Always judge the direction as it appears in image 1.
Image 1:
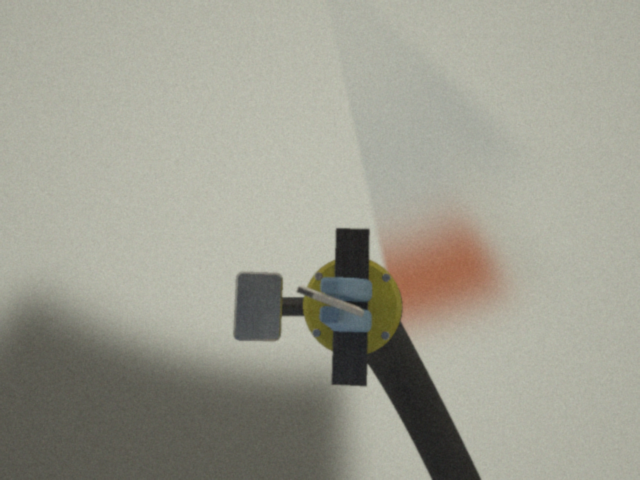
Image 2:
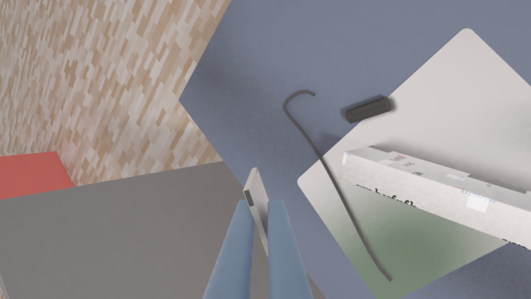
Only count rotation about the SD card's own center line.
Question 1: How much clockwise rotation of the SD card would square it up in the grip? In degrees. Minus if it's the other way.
-19.0

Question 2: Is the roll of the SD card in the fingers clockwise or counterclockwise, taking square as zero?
Clockwise
